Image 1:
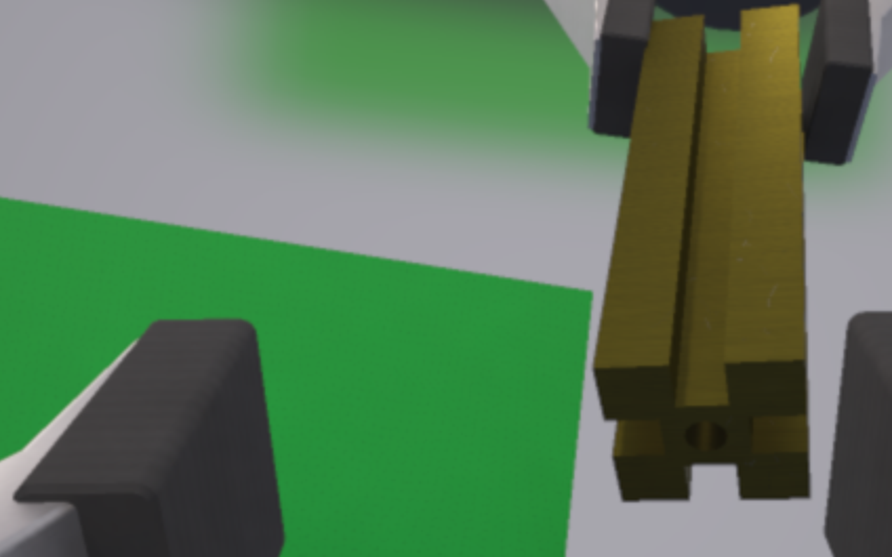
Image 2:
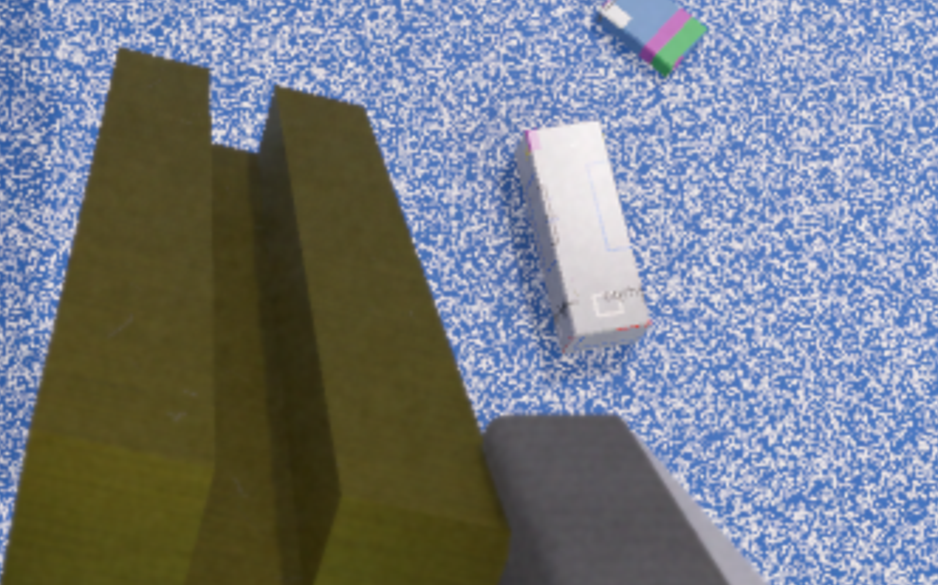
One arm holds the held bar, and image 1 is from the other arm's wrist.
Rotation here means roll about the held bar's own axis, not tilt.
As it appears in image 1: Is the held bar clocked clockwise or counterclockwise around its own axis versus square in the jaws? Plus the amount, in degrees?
counterclockwise, 14°
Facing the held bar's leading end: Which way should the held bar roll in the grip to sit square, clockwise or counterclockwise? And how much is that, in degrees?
clockwise, 14°
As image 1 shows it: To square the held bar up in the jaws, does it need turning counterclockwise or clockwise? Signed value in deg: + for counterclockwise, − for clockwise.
-14
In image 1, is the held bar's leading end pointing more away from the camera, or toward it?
toward
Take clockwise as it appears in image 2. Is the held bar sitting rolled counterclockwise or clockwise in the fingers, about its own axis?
clockwise
